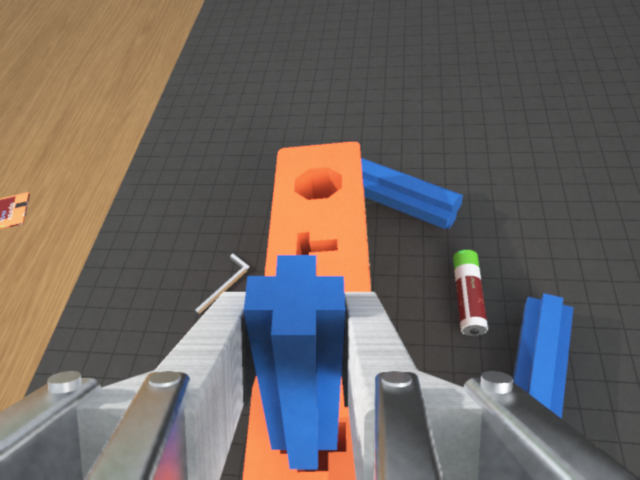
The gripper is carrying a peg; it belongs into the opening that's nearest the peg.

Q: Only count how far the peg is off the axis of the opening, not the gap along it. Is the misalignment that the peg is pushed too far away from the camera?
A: No
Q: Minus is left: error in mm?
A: -2.9 mm
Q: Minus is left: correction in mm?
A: 2.9 mm
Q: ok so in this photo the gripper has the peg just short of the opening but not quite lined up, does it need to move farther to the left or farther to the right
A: farther to the right
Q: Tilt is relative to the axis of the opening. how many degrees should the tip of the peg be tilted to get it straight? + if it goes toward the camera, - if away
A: +3°
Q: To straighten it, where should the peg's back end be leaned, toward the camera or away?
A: It should be leaned away from the camera.
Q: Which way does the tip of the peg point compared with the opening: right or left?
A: Left
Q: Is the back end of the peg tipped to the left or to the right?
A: right
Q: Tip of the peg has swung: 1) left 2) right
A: 1
